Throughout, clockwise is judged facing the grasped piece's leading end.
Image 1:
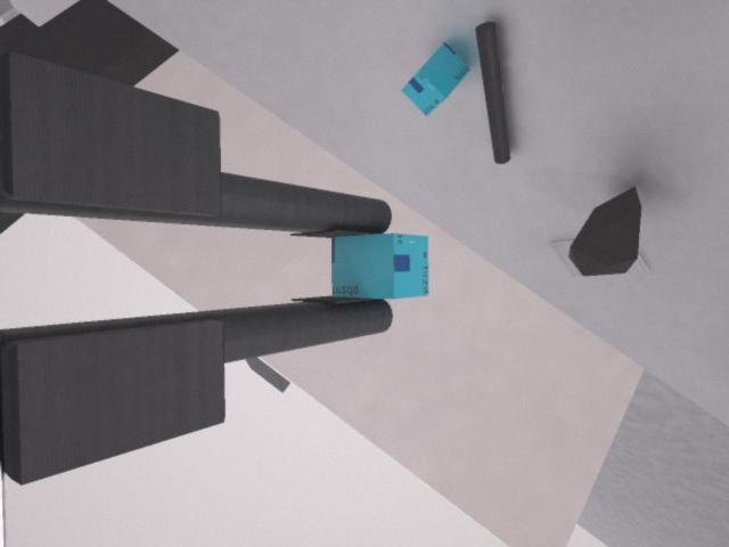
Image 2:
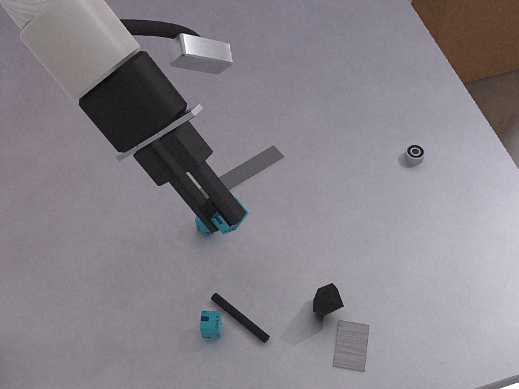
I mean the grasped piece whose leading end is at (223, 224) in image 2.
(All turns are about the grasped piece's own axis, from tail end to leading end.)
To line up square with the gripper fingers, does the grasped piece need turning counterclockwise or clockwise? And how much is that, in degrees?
0°
